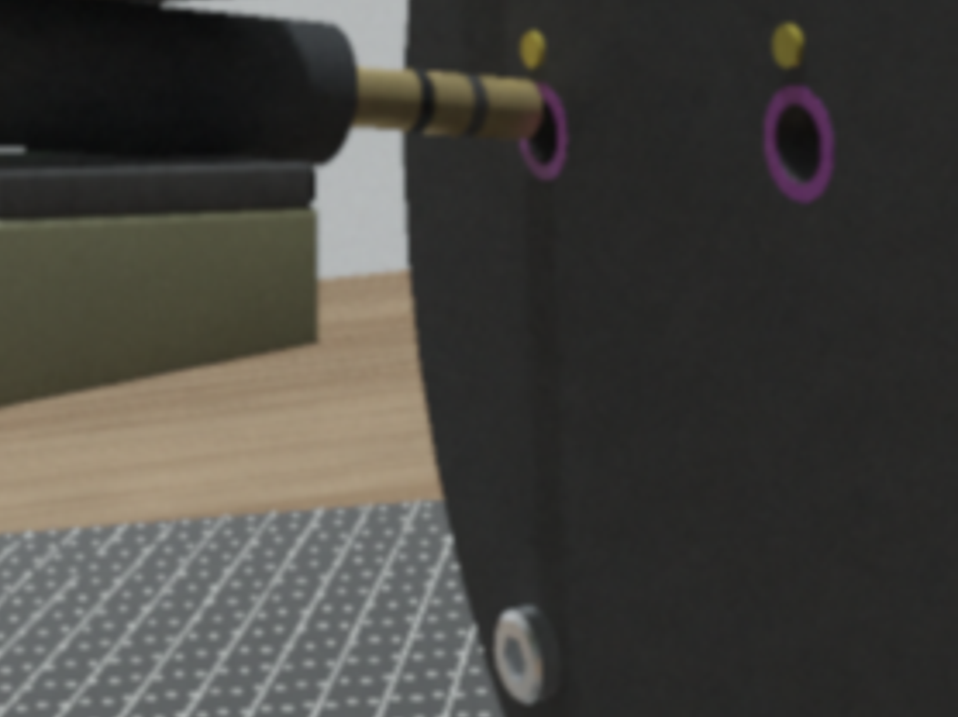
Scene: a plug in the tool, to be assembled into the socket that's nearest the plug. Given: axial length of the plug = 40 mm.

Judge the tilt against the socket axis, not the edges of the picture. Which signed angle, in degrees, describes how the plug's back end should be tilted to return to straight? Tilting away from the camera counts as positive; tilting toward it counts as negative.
+7°
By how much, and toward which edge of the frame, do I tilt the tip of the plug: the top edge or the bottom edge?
9° toward the top edge
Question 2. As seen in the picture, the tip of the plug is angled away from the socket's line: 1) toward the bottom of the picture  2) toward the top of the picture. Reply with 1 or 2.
1
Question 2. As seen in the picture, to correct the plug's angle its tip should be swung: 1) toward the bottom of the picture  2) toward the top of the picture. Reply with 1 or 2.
2
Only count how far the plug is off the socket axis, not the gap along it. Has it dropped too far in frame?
No
